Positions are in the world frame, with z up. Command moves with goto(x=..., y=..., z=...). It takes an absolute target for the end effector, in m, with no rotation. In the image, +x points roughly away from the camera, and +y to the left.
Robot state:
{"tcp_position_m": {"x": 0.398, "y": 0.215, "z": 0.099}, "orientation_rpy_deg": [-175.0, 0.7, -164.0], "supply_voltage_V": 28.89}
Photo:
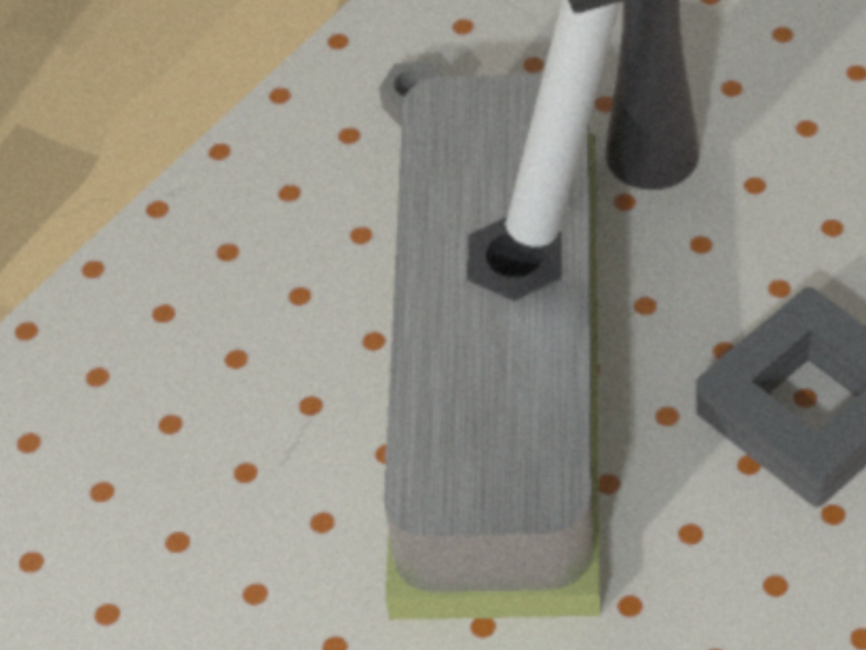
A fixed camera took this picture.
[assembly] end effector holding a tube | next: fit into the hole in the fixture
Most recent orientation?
[-175.0, 0.7, -164.0]
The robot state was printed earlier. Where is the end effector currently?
{"x": 0.398, "y": 0.215, "z": 0.099}
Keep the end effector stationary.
goto(x=0.398, y=0.215, z=0.099)
